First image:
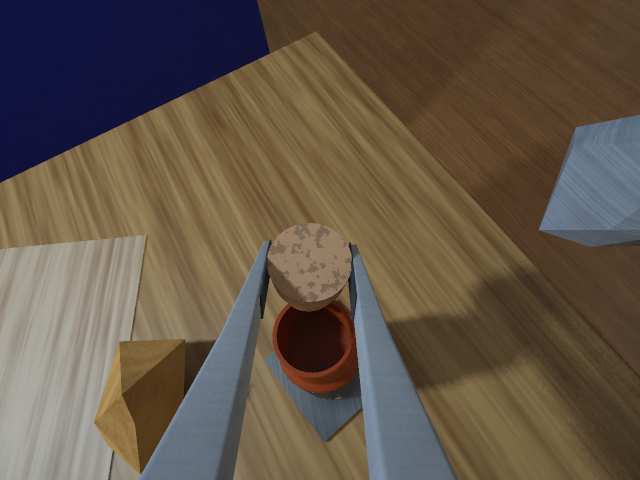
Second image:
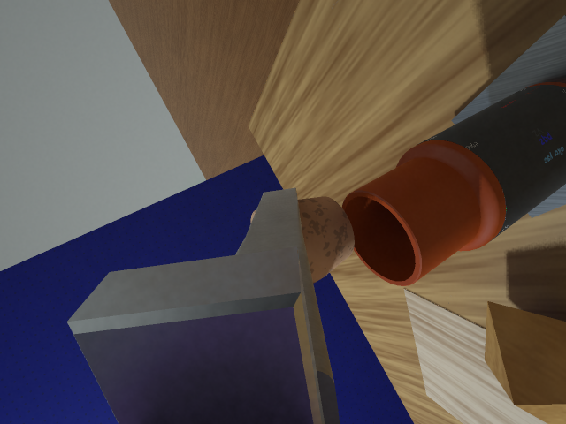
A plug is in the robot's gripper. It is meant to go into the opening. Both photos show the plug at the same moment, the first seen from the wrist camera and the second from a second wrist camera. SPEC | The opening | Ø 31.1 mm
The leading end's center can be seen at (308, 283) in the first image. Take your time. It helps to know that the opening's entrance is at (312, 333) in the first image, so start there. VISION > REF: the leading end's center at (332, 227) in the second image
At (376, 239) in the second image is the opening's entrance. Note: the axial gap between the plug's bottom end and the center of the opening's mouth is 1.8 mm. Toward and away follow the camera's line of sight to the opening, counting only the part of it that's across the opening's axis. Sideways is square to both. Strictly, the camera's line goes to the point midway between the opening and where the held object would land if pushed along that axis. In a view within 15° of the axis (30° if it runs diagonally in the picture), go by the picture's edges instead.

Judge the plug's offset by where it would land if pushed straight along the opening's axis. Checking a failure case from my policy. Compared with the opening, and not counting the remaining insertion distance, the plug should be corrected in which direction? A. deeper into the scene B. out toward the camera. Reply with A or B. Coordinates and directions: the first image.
B

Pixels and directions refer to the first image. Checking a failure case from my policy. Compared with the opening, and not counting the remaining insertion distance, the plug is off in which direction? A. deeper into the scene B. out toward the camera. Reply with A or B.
A

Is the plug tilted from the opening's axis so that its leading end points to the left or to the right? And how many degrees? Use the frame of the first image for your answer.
Left, 7°

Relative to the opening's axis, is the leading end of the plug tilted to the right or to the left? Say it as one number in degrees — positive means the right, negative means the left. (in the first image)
-7
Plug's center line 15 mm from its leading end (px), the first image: (309, 271)
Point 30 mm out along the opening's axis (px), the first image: (303, 316)
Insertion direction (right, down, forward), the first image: [0.10, 0.43, 0.90]
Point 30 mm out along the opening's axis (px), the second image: (302, 286)
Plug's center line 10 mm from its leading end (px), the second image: (310, 236)
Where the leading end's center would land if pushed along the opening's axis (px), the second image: (336, 225)
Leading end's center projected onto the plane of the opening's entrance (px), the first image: (309, 285)

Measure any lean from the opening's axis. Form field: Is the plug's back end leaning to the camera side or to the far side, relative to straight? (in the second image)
The back end leans 4° to the camera side.

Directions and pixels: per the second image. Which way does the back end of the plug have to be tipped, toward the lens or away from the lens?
Away from the lens
